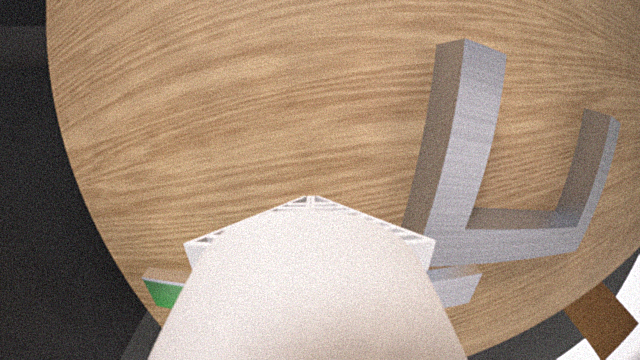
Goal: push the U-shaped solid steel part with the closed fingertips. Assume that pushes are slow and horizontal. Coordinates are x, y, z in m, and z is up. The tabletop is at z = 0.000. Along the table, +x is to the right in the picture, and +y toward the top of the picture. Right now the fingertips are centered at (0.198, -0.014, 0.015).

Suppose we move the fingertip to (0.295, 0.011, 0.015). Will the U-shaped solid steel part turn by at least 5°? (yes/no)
yes

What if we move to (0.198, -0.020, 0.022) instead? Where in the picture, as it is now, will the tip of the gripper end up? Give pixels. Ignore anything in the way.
(311, 227)

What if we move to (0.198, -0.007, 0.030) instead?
(310, 211)
